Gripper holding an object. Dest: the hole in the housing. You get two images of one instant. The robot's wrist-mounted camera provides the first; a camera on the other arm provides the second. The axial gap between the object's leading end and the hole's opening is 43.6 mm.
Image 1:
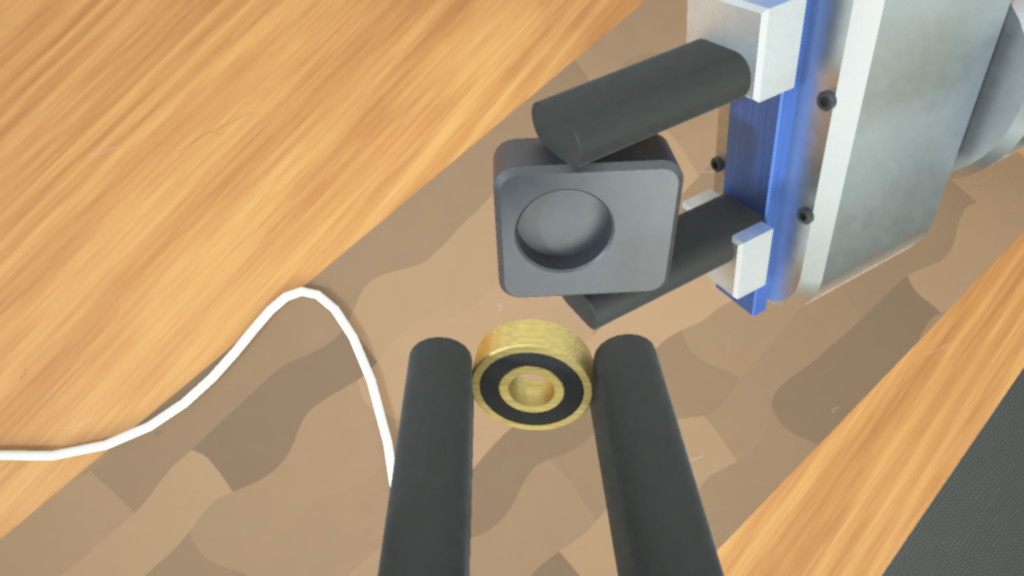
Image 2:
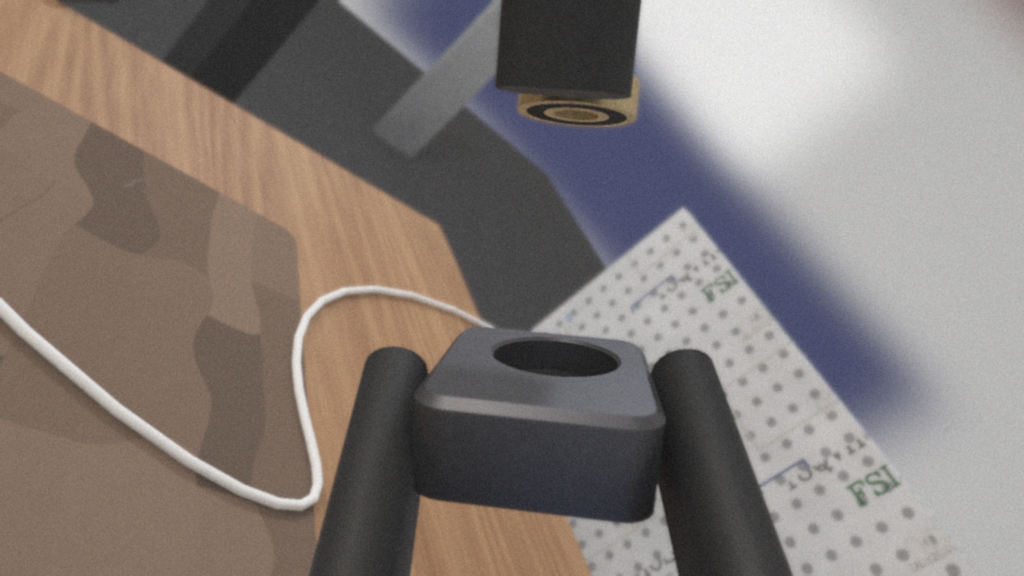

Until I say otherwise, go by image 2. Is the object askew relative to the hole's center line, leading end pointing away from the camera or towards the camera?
towards

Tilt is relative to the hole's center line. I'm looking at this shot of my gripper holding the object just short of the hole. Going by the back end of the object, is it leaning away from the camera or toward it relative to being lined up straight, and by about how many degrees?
Away from the camera, 7°

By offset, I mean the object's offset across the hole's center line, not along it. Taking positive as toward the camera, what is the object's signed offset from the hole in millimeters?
-10 mm

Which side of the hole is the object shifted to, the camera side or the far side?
The far side, 10 mm.

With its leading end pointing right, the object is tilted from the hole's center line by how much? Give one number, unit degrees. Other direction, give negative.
-1

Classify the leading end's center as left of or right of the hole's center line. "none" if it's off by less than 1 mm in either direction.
none
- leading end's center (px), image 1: (533, 364)
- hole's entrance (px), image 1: (564, 233)
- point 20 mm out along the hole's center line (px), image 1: (573, 284)
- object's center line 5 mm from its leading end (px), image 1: (532, 384)
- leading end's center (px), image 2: (576, 115)
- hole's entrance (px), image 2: (555, 354)
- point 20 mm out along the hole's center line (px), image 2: (564, 247)
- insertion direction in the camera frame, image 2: [-0.07, 0.98, 0.20]
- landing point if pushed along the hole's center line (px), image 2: (557, 340)
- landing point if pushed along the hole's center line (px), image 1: (523, 235)
